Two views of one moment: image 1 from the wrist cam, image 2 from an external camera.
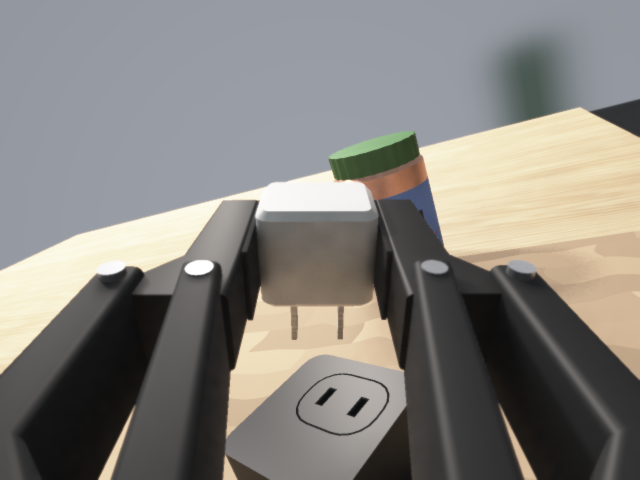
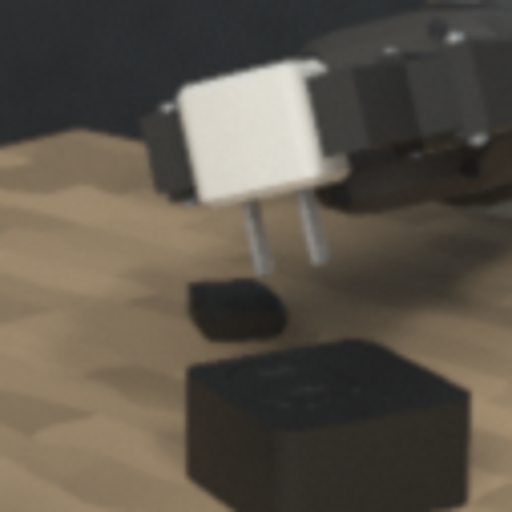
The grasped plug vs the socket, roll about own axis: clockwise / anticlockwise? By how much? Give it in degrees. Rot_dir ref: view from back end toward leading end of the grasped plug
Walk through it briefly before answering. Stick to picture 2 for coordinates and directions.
Across its leading end, its midline runs from (263, 275) to (324, 263)
Matched to the socket, that would run from (277, 272) to (310, 266)
So it's rolled about 40° anticlockwise
=> anticlockwise, 40 degrees
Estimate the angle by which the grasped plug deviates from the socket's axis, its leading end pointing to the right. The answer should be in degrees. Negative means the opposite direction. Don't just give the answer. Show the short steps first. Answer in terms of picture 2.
Leading end at (293, 269)
30 mm back along its center line: (262, 129)
If it were straight, that would be at (294, 129)
The difference has a component of 32.9 px to the left
At about 4.8 px/mm, that's 32.9 / 4.8 = 6.9 mm
Its back end leans asin(6.9 / 30) = 13° that way, so its leading end points to the right
=> +13
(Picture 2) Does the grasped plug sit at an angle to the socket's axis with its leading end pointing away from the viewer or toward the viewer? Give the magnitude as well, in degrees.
toward, 14 degrees
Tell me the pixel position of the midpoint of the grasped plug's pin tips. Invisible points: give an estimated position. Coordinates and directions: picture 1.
(317, 333)
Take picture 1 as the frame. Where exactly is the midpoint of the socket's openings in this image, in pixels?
(341, 401)
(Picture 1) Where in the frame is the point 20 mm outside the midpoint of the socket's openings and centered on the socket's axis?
(321, 345)
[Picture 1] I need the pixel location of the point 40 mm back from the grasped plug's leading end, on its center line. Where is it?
(317, 202)
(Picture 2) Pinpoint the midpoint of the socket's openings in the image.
(292, 381)
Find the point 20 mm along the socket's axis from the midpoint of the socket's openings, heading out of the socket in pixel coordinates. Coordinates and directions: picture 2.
(293, 289)
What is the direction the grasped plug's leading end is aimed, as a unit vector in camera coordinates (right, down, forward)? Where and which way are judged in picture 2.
[0.21, 0.97, -0.11]
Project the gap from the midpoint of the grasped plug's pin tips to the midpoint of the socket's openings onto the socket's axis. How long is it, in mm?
24.4 mm
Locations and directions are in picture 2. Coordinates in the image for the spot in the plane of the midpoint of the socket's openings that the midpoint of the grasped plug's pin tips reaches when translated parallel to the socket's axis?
(292, 381)
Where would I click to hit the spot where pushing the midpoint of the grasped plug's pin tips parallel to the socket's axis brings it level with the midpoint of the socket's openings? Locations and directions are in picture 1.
(341, 401)
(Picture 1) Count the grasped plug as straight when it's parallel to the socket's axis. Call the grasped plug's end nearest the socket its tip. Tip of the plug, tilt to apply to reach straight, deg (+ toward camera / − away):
12°
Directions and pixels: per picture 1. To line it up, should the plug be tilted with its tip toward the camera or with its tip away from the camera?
Tilt it 12° with its tip toward the camera.
